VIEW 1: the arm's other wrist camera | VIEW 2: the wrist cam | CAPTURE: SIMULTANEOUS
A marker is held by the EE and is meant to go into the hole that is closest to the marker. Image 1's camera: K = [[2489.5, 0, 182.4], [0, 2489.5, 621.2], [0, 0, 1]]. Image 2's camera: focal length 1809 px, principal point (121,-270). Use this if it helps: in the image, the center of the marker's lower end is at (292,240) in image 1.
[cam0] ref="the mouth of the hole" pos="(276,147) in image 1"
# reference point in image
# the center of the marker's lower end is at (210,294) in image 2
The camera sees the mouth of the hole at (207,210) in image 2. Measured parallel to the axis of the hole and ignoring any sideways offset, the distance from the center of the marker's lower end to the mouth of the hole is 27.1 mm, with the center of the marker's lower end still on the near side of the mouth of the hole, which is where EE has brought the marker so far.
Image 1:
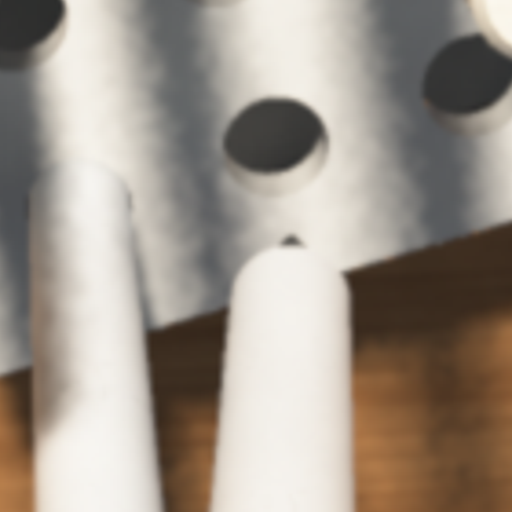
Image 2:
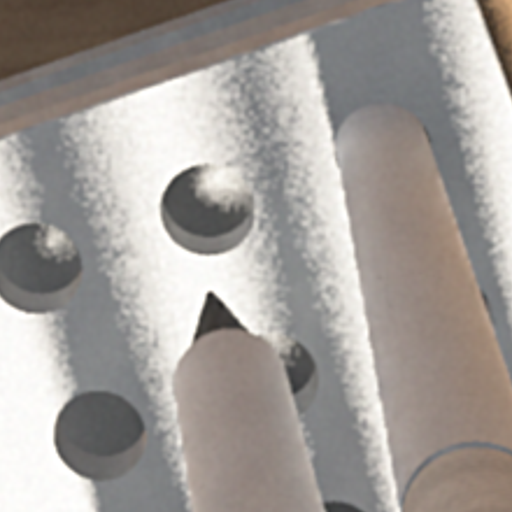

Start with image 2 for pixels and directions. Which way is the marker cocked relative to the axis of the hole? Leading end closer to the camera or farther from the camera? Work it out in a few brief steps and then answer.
Leading end at (210,294)
30 mm back along its center line: (241,437)
If it were straight, that would be at (206,414)
The difference has a component of 22.4 px farther from the camera
At about 9.73 px/mm, that's 22.4 / 9.73 = 2.3 mm
Its rear end leans asin(2.3 / 30) = 4° that way, so its leading end points closer to the camera
=> closer

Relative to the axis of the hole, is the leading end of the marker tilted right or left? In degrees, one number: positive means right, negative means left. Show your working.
Leading end at (210,294)
30 mm back along its center line: (241,437)
If it were straight, that would be at (206,414)
The difference has a component of 36.1 px right
At about 10.14 px/mm, that's 36.1 / 10.14 = 3.6 mm
Its rear end leans asin(3.6 / 30) = 7° that way, so its leading end points left
=> -7
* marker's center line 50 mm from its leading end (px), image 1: (285,422)
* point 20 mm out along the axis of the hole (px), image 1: (292,216)
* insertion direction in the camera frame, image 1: [-0.06, -0.54, 0.84]
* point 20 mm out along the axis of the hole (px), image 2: (204,268)
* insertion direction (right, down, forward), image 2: [0.06, -0.09, 0.99]
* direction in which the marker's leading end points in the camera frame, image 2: [-0.05, -0.17, 0.98]
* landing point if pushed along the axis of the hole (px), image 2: (213,212)
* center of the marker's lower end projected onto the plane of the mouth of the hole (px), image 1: (269,145)
